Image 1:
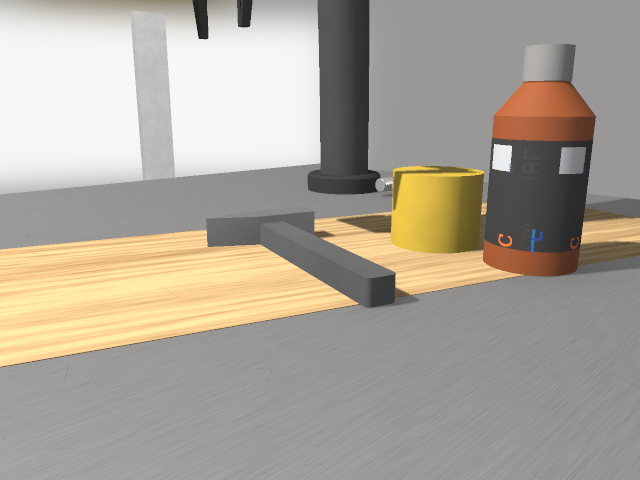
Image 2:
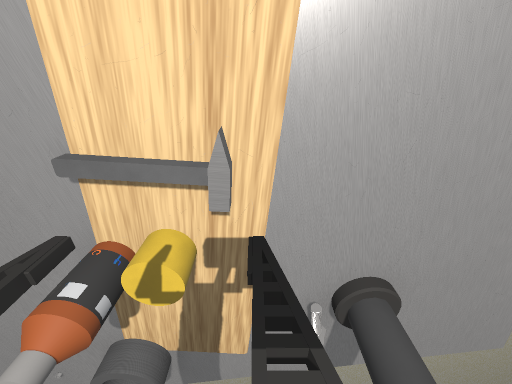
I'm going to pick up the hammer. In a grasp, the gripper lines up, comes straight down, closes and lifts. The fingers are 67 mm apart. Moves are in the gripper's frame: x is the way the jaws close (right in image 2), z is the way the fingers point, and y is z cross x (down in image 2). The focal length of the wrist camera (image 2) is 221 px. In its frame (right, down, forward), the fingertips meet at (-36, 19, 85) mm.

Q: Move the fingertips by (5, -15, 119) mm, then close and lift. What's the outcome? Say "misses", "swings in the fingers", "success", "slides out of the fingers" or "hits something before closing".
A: misses

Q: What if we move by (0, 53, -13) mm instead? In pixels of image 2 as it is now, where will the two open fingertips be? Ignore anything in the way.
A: (96, 355) and (249, 355)

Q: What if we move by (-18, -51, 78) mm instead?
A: (107, 86) and (221, 87)
